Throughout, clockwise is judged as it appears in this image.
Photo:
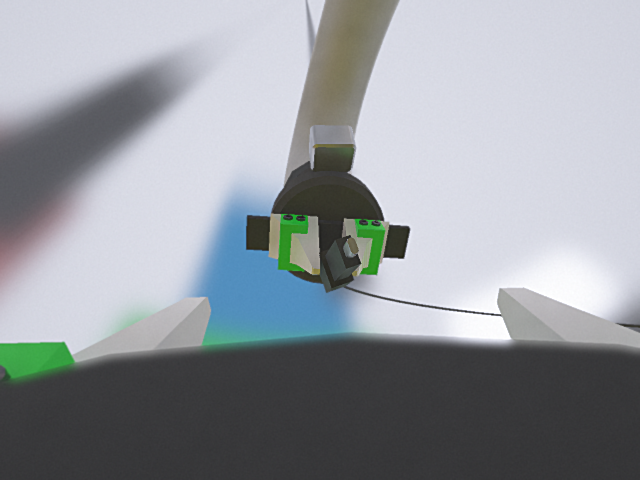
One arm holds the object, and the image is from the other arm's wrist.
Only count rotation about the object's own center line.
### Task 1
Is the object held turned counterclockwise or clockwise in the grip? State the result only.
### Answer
Counterclockwise

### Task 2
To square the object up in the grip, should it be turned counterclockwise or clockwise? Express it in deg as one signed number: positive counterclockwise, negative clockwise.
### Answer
-22
